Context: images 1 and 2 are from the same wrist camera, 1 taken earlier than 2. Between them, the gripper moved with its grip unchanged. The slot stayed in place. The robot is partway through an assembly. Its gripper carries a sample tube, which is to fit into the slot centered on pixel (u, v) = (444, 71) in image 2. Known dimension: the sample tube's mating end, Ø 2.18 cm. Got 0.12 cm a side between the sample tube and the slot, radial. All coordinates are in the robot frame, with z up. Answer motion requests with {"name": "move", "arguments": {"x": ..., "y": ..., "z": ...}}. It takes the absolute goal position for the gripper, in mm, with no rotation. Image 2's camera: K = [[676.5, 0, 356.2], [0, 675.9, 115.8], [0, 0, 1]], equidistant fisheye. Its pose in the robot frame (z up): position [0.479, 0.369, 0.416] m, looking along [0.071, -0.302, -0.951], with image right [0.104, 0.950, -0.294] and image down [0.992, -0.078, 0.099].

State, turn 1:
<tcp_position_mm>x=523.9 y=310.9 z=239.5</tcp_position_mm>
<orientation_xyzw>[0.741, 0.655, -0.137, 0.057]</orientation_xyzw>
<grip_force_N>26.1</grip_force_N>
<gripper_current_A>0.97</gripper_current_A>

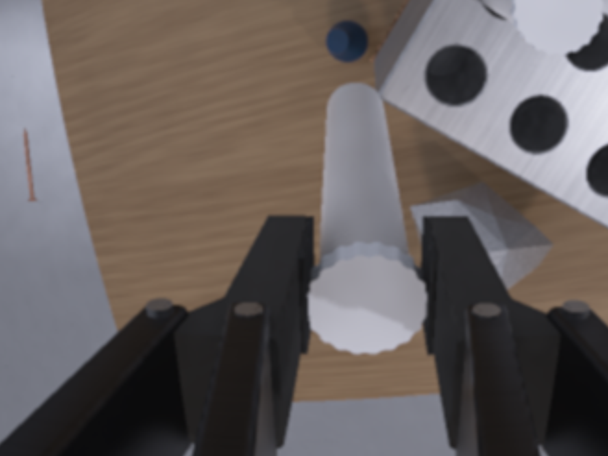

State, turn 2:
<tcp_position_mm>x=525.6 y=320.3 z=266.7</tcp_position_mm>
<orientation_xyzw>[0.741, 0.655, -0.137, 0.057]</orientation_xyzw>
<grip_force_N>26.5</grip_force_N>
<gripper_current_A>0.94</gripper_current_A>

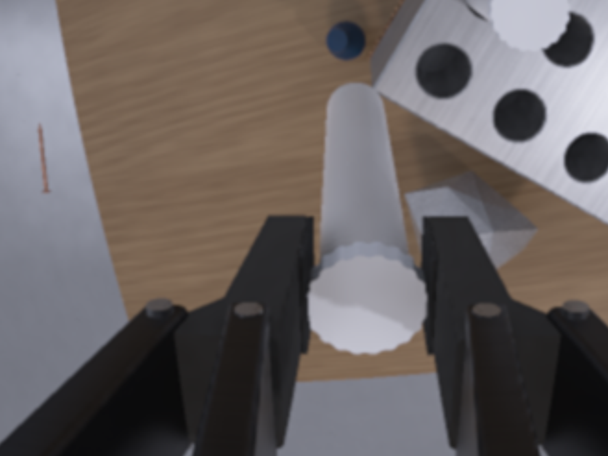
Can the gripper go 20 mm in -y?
{"name": "move", "arguments": {"x": 525.6, "y": 300.3, "z": 266.7}}
